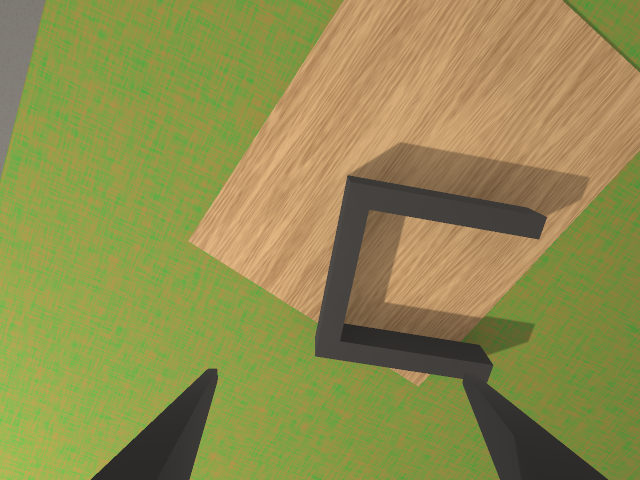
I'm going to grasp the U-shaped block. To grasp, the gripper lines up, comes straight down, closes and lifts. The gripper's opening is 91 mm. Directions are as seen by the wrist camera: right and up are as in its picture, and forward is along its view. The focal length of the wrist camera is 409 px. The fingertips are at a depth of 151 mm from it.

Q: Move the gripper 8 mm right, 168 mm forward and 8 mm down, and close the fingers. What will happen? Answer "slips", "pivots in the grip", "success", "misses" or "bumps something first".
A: success

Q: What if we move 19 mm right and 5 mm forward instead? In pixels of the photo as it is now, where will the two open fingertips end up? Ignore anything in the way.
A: (271, 369) and (508, 373)

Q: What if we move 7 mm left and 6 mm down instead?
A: (199, 389) and (445, 392)

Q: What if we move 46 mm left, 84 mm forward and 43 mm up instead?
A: (174, 251) and (332, 254)

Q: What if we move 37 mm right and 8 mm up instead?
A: (317, 353) and (562, 357)

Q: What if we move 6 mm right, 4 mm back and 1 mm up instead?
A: (231, 375) and (483, 379)

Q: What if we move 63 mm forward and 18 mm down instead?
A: (247, 368) and (421, 370)

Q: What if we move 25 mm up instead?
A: (217, 307) and (463, 311)

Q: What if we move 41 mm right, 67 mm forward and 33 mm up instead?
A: (325, 271) and (494, 274)
